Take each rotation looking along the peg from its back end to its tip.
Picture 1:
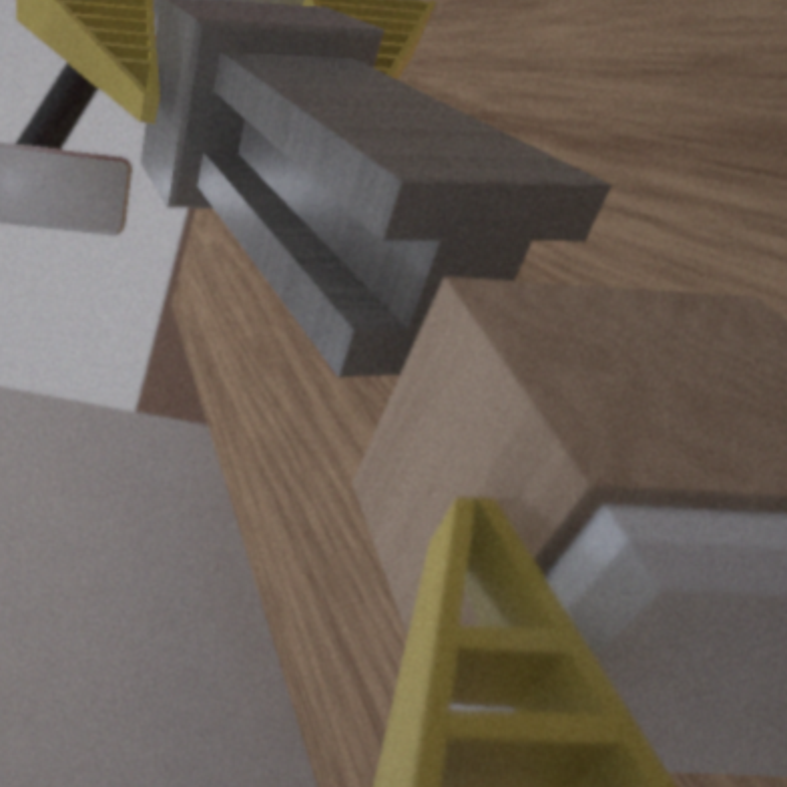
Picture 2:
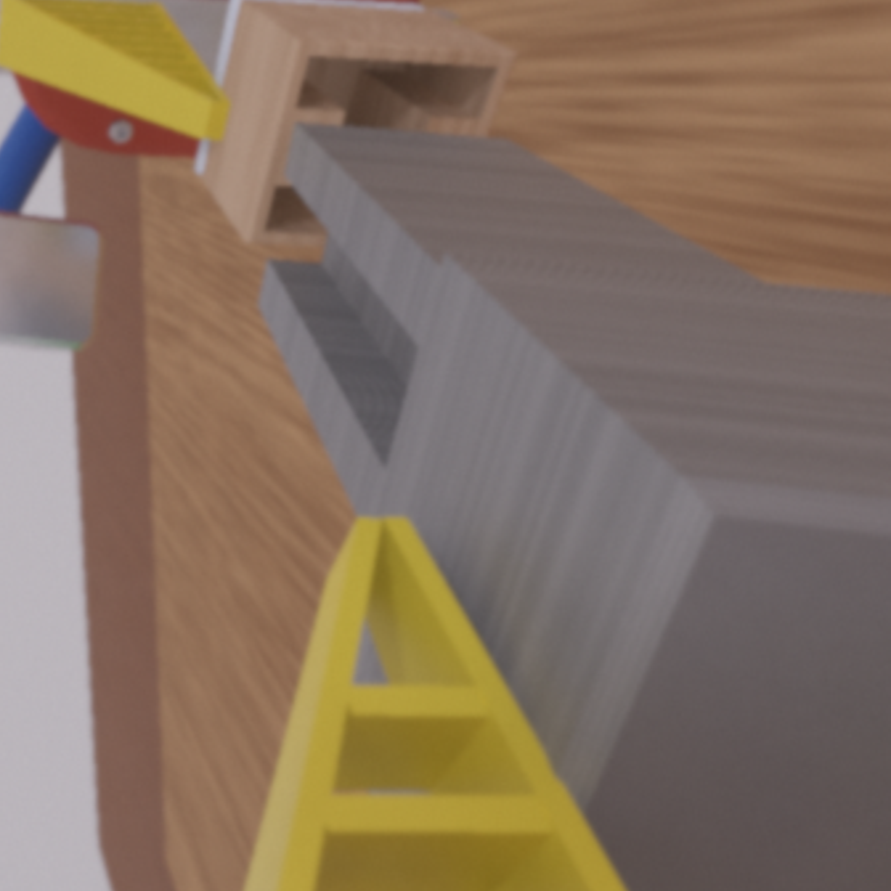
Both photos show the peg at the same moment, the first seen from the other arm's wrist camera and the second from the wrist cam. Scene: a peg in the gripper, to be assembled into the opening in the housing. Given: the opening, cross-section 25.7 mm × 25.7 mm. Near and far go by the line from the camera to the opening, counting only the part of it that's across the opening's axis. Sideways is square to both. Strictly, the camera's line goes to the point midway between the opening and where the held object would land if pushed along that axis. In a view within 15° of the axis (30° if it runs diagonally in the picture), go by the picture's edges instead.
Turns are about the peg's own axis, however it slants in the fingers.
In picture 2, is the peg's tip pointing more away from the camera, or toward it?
Away
